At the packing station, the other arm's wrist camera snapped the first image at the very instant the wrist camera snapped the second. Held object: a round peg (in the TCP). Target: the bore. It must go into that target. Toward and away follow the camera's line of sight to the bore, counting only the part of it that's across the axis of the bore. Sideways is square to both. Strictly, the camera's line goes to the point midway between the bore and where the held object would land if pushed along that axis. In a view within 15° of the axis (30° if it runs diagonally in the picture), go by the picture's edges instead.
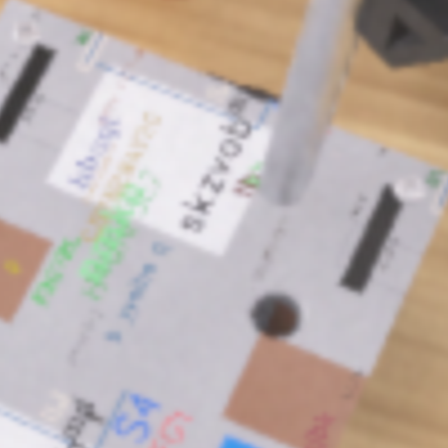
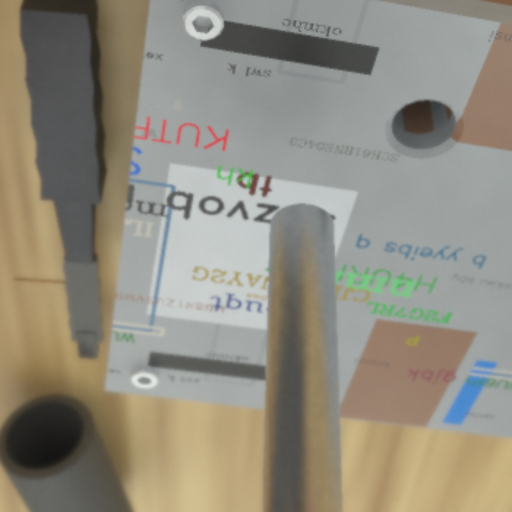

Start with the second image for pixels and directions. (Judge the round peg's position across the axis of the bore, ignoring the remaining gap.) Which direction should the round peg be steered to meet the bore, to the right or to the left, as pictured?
It should be steered to the right.

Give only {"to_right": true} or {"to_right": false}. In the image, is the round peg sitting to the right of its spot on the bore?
{"to_right": false}

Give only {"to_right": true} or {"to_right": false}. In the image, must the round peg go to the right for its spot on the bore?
{"to_right": true}

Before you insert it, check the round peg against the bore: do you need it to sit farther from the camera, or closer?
Closer
